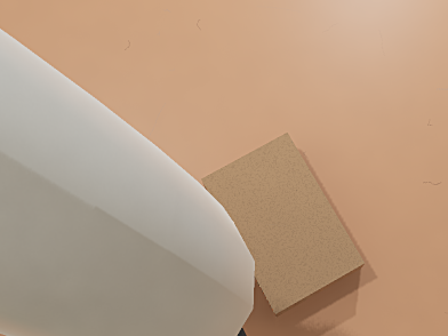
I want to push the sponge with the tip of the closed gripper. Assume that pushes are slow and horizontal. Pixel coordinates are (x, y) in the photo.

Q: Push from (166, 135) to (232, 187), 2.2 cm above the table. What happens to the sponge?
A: It slides along with almost no turn.
